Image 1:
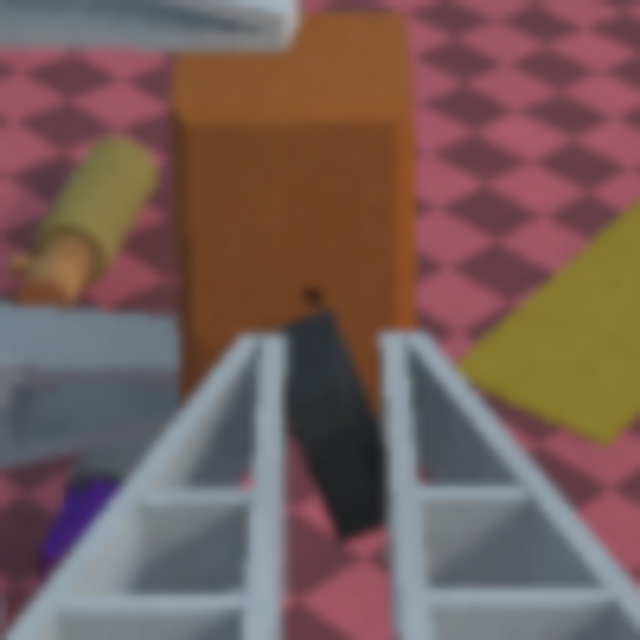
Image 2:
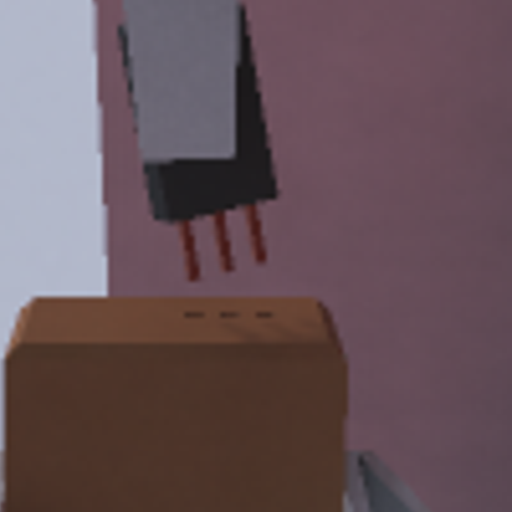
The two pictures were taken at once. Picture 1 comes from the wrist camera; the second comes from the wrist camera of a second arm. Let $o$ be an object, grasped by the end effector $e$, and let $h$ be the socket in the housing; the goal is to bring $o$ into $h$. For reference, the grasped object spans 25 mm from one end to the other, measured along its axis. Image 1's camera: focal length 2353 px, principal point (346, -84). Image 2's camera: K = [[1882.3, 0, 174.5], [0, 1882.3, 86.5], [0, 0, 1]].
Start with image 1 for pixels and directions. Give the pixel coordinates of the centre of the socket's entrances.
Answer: (312, 336)
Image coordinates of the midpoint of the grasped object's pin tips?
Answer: (329, 356)
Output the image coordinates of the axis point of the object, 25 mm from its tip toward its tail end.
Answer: (338, 463)
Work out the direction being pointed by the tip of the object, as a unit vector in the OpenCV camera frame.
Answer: [-0.04, -0.13, 0.99]
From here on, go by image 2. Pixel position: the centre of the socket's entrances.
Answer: (230, 315)
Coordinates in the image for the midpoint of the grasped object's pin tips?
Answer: (227, 271)
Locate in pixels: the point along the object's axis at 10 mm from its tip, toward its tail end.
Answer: (209, 170)
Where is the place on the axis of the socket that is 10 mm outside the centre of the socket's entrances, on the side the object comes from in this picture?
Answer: (230, 213)
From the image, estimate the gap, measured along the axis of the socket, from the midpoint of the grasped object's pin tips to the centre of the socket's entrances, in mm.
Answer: 4 mm
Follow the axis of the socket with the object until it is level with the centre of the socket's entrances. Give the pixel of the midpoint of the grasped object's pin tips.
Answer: (227, 312)
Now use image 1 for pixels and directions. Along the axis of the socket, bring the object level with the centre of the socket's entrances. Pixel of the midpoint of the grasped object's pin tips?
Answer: (328, 333)
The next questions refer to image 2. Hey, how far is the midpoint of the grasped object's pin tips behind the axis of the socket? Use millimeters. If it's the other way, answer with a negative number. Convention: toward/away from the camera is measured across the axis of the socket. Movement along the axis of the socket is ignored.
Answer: 1
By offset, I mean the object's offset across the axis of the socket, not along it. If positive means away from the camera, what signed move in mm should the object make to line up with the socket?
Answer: -1 mm
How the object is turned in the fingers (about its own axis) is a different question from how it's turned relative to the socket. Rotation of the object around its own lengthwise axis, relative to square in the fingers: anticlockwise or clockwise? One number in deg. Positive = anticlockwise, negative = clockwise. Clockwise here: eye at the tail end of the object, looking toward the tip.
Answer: 21
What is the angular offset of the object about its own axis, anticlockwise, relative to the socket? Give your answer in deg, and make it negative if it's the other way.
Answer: 21
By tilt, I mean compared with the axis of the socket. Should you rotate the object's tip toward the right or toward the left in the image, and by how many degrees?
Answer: Toward the left, 10°
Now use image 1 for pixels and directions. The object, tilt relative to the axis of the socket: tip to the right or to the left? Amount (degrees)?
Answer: left, 1°
